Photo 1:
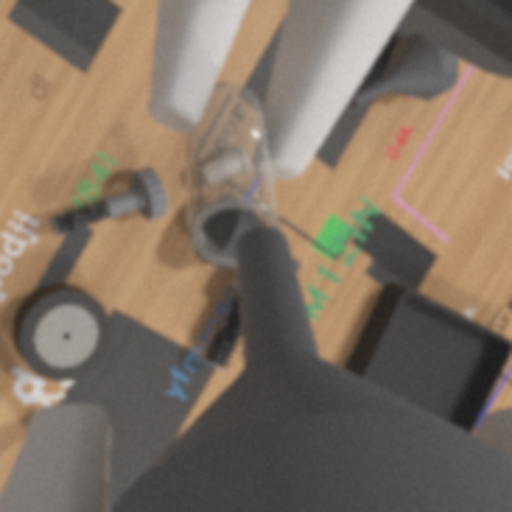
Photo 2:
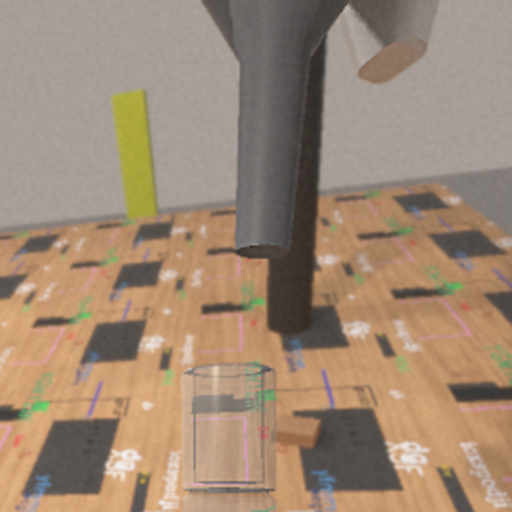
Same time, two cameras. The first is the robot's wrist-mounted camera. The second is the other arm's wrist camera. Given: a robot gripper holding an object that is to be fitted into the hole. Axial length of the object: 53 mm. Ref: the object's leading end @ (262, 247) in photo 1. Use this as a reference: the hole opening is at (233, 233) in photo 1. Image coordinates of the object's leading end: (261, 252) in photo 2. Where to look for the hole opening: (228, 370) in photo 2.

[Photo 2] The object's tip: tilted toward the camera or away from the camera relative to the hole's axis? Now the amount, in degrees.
5° away
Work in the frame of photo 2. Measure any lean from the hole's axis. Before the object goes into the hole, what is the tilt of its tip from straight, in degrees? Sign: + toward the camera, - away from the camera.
-5°
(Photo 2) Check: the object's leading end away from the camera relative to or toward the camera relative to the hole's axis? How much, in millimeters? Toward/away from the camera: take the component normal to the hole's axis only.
8.2 mm toward
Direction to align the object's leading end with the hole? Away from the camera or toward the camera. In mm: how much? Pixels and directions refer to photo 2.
8.2 mm away
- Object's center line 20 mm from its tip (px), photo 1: (281, 361)
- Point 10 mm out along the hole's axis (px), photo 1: (237, 283)
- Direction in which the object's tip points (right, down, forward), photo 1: [0.00, -0.65, 0.76]
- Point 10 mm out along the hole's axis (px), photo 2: (227, 298)
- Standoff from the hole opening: 12.9 mm
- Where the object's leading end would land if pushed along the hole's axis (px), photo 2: (262, 358)
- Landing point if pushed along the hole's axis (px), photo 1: (254, 182)
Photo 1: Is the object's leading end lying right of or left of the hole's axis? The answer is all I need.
Right
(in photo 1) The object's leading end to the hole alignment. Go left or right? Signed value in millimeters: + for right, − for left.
-3.5
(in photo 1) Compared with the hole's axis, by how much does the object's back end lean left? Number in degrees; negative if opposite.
-1
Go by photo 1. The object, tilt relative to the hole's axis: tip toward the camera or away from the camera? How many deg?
6° away
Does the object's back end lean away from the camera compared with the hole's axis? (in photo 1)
No
